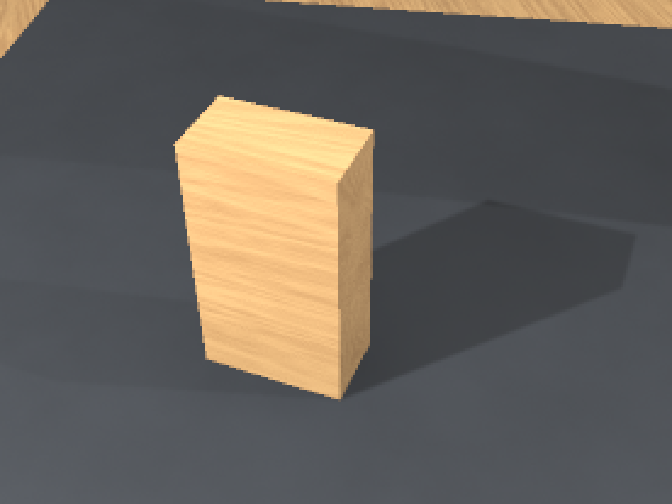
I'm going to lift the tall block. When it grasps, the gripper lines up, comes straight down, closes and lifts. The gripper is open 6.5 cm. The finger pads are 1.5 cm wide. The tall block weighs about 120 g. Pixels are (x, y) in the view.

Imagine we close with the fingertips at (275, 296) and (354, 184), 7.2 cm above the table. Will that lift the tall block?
Yes.
